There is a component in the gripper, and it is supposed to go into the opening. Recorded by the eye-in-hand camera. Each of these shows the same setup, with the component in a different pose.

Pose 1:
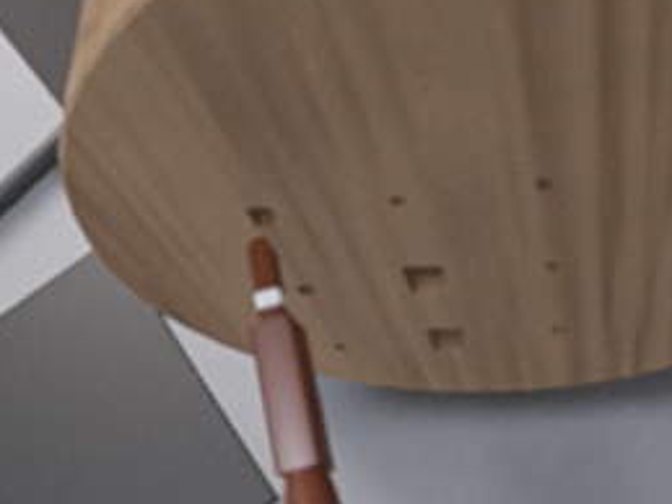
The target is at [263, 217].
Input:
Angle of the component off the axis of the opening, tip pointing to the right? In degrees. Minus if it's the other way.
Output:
-14

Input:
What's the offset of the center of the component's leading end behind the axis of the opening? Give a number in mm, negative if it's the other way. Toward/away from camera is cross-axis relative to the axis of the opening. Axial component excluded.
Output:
-6.8

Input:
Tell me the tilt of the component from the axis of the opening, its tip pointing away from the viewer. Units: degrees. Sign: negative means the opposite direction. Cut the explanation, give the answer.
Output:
-3

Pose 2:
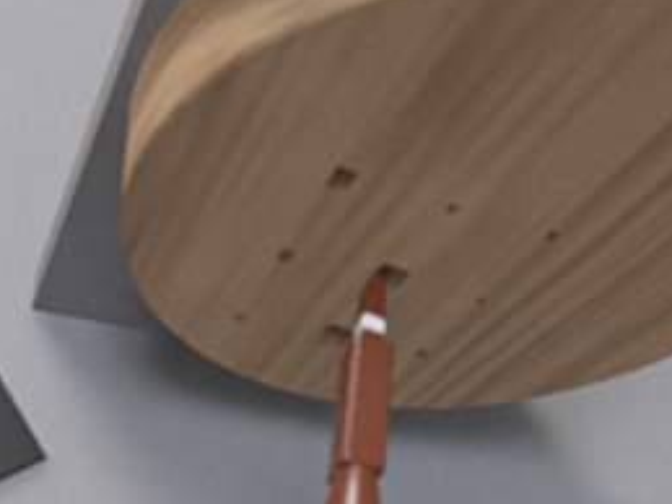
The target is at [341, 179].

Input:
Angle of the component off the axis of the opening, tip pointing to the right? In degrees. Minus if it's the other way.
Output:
7

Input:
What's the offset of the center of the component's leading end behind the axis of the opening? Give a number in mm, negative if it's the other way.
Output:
0.8

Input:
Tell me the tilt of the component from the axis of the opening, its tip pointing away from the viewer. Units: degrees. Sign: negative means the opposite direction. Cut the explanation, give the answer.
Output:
7

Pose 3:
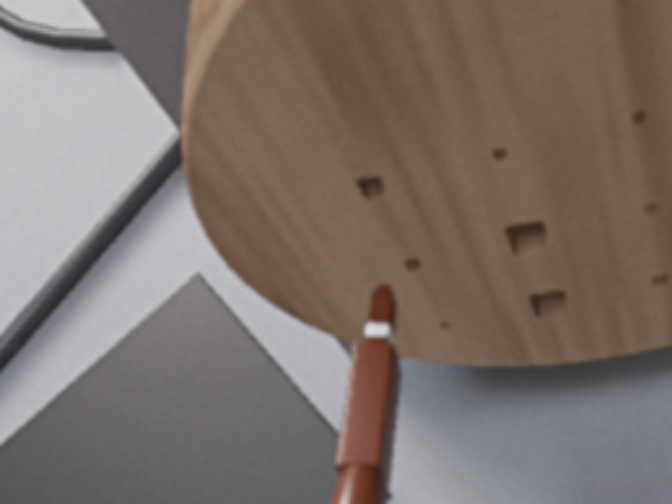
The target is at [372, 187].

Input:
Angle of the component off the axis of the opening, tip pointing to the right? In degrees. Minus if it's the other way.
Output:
8

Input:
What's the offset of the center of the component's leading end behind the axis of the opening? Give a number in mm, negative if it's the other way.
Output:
3.4

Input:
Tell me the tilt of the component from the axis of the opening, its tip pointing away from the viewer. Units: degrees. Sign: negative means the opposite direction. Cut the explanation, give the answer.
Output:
9

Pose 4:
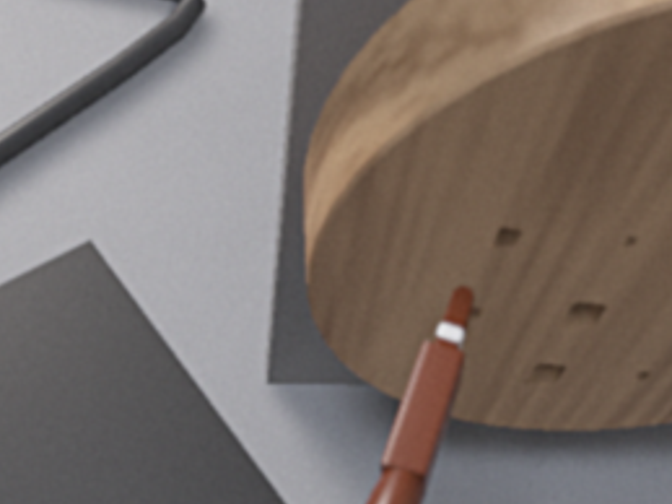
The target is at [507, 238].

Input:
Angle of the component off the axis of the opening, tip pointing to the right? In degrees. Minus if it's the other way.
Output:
19

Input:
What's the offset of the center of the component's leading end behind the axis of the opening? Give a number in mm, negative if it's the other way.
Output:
-5.6

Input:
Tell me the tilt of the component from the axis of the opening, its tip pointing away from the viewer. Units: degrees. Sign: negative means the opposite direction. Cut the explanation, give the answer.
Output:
10

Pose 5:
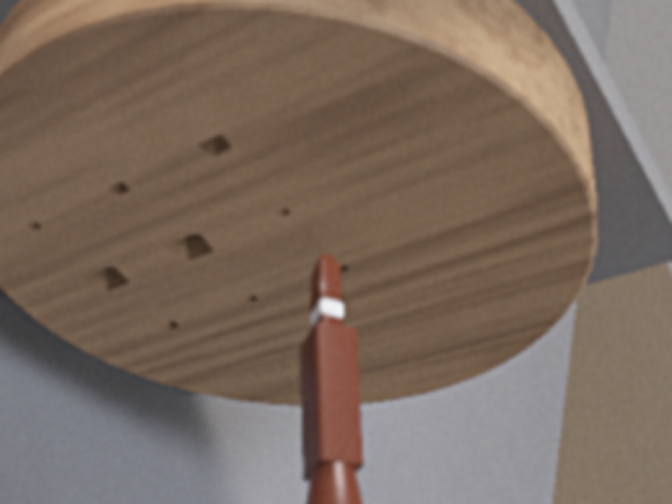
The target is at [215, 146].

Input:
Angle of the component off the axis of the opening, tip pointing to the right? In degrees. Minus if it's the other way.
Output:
-6

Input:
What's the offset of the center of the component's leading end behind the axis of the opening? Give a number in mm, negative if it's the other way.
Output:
-12.7

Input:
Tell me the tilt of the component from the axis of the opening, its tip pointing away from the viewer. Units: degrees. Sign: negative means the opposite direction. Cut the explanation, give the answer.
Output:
-1

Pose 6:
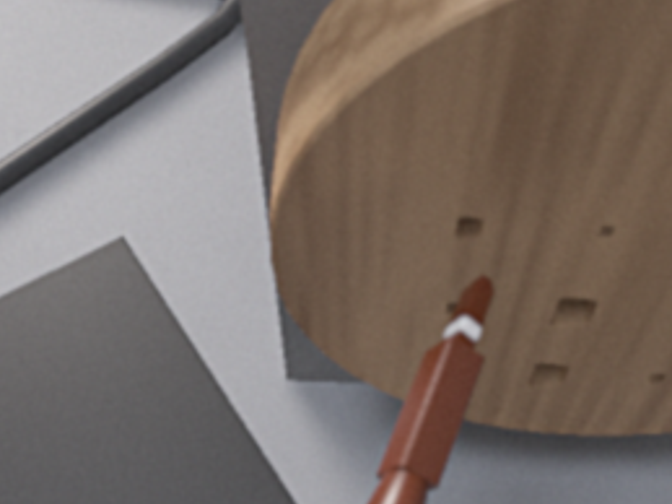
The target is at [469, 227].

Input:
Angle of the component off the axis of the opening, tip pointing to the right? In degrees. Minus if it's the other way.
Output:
19

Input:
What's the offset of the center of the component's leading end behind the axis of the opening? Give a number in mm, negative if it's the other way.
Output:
-1.1

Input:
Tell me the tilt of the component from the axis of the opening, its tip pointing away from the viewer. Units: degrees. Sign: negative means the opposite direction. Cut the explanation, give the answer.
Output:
3

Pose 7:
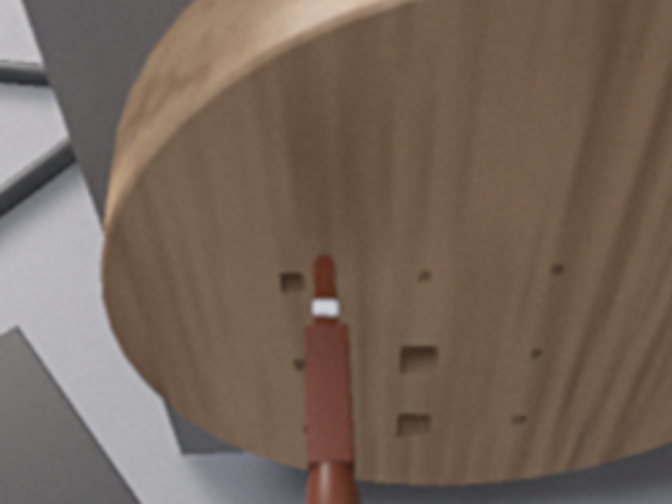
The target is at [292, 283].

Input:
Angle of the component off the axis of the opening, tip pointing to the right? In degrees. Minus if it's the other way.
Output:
0

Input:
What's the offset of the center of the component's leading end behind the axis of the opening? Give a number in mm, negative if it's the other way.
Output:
-7.8

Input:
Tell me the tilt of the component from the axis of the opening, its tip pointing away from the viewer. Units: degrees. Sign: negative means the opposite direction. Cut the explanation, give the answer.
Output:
-5
